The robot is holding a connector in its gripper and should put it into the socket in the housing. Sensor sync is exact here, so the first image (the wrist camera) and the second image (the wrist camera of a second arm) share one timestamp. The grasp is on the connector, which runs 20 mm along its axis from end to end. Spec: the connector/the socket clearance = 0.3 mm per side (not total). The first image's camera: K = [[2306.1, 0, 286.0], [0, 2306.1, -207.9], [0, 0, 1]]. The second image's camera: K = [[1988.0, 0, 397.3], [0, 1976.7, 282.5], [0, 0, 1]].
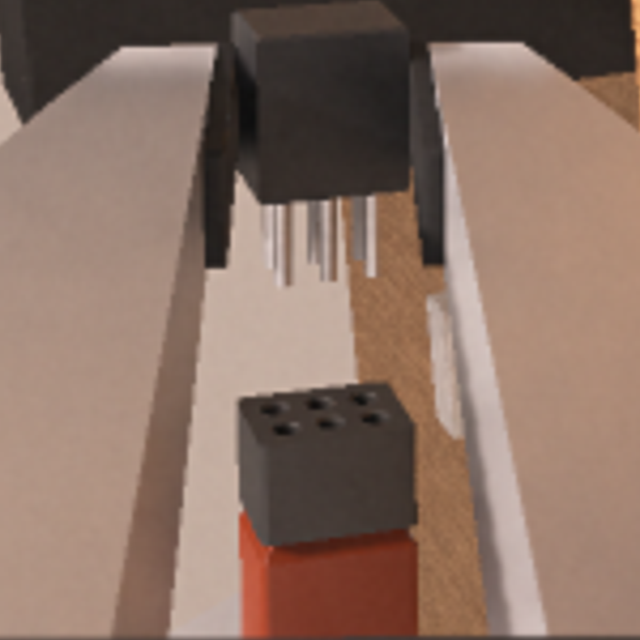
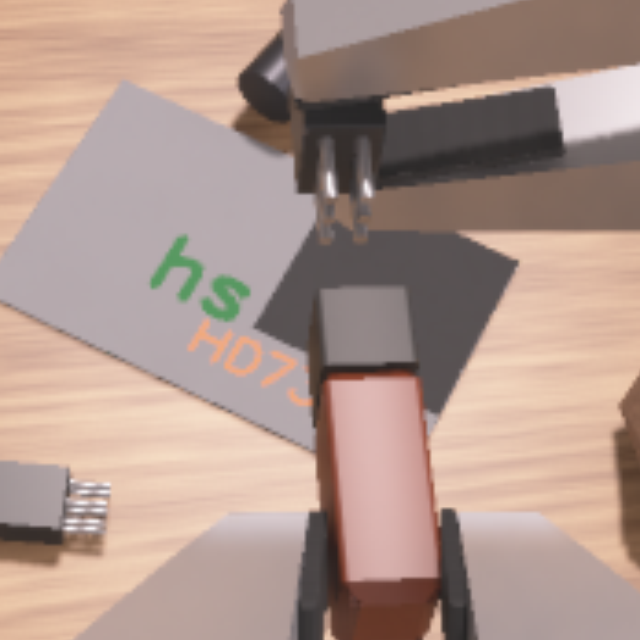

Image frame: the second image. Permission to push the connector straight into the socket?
Yes. It's lined up and straight, so slide it straight in.
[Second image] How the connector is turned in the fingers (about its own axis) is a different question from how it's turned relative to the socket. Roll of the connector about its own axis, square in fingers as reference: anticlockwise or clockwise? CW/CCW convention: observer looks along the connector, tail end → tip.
Anticlockwise
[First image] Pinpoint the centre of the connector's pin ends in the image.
[322, 270]
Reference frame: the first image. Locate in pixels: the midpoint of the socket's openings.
[325, 412]
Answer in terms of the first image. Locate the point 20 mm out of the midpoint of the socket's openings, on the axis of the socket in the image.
[321, 163]
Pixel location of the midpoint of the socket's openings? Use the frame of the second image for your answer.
[357, 322]
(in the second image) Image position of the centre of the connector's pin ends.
[346, 220]
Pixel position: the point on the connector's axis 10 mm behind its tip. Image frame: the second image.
[338, 137]
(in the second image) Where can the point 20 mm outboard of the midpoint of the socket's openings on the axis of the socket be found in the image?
[339, 149]
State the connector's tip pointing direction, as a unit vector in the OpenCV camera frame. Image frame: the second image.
[0.09, 0.84, -0.53]
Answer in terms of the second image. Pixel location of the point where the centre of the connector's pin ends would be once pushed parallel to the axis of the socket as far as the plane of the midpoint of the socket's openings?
[356, 322]
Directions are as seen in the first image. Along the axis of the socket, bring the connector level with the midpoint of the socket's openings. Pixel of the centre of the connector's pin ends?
[325, 412]
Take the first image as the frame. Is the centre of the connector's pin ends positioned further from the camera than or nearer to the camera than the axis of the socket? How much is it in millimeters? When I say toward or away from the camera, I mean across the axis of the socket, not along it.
0.0 mm
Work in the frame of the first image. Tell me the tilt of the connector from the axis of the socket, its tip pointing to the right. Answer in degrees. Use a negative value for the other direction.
0
